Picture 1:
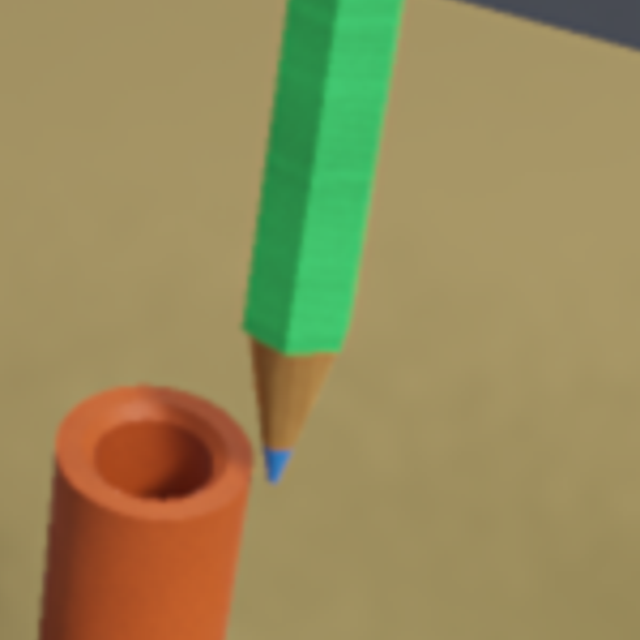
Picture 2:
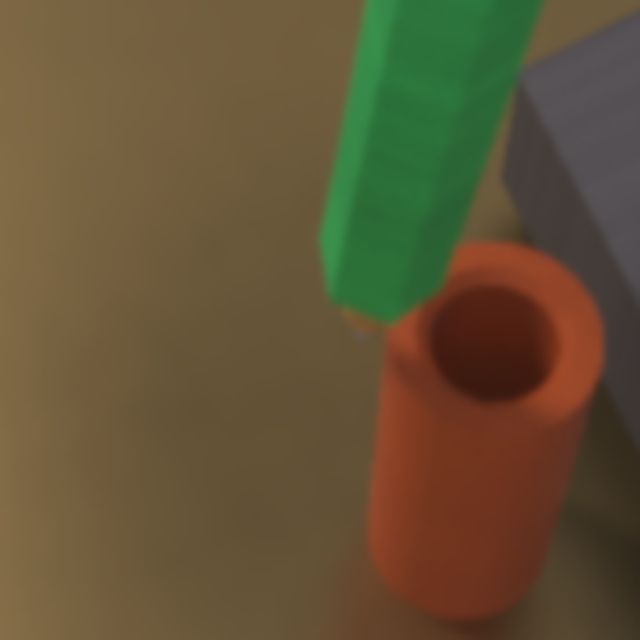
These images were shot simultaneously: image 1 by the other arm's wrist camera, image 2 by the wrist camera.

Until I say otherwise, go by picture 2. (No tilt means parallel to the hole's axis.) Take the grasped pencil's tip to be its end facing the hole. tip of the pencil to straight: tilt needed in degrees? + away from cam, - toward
-8°
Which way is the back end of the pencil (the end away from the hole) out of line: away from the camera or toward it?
Toward it
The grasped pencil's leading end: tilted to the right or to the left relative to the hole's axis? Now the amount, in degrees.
left, 4°
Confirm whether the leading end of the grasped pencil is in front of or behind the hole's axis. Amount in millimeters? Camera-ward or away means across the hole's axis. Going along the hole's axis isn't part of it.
in front, 2.2 mm
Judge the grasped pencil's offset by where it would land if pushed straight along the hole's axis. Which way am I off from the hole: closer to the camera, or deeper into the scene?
Closer to the camera.
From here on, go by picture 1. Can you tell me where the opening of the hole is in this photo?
[155, 450]
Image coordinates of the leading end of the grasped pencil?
[272, 479]
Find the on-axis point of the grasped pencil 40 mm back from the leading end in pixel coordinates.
[331, 97]
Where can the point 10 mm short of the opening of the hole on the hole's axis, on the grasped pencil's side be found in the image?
[165, 371]
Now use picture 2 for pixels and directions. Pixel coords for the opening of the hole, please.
[495, 336]
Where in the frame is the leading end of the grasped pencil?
[362, 332]
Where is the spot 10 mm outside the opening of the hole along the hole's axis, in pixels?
[505, 282]
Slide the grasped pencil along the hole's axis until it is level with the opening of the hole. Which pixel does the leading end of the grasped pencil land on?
[362, 338]
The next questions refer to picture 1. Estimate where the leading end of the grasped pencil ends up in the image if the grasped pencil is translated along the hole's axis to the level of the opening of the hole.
[271, 488]
